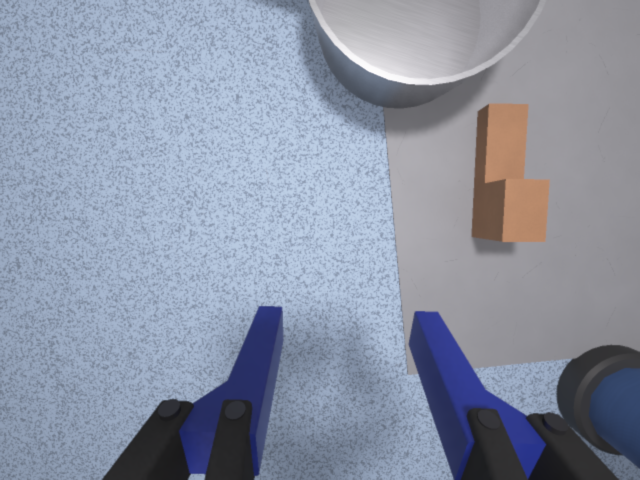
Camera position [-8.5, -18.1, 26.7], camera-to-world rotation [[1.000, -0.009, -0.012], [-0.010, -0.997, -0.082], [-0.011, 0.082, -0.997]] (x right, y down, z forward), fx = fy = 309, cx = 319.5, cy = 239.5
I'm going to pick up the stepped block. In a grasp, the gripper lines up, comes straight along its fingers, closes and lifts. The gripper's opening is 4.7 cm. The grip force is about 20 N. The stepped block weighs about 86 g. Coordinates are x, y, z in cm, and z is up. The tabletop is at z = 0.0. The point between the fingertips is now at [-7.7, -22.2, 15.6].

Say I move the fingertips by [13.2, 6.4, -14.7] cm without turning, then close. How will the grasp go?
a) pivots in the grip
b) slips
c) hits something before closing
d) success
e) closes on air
d

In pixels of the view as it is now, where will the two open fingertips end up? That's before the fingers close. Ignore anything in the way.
[466, 184] and [523, 186]

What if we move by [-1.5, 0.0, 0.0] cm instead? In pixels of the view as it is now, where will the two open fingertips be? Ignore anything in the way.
[243, 324] and [370, 328]

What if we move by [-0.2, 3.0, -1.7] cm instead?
[282, 238] and [395, 241]

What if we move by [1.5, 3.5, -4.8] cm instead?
[323, 223] and [415, 226]

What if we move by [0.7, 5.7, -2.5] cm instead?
[305, 174] and [413, 178]

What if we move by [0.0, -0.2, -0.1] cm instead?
[283, 327] and [410, 332]

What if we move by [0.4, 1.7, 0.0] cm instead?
[293, 279] and [423, 283]
